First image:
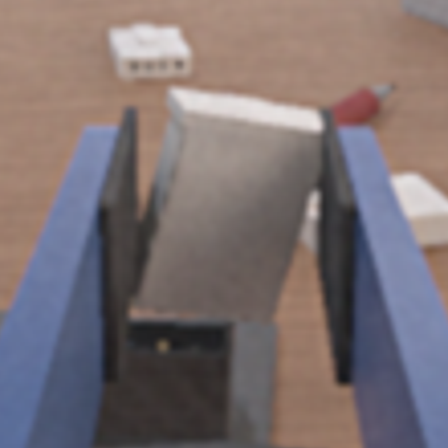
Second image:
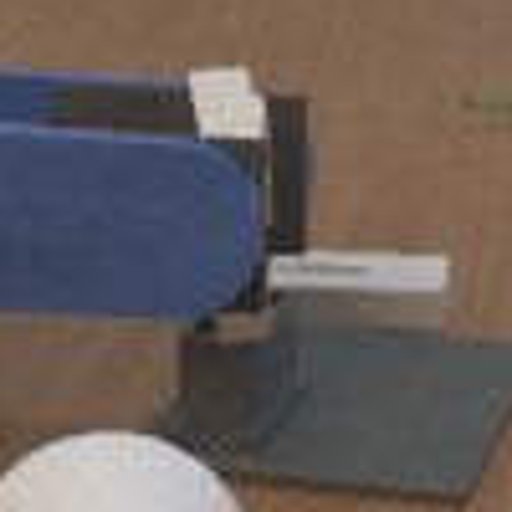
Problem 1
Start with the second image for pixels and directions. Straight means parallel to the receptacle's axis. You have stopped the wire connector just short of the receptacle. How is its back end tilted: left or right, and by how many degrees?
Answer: Left, 3.2°
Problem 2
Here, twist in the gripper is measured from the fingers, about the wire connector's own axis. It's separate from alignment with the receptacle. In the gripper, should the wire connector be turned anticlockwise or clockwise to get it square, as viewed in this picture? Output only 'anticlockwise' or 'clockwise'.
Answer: clockwise
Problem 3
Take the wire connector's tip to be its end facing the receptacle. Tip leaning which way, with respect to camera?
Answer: Away from the camera.
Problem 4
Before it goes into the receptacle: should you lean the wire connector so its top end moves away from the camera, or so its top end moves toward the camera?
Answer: away
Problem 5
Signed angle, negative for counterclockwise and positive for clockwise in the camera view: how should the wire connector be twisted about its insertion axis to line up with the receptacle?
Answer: 22.3°
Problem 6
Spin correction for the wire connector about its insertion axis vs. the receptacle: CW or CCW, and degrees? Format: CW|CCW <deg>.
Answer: CW 22.3
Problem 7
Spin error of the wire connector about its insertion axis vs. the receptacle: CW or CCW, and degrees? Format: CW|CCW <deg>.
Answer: CCW 22.3
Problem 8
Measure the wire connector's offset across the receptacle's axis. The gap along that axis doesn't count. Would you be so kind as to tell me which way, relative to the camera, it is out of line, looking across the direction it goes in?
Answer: Toward the camera
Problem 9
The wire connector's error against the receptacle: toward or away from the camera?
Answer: Toward
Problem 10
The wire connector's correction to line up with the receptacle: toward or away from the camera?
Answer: Away
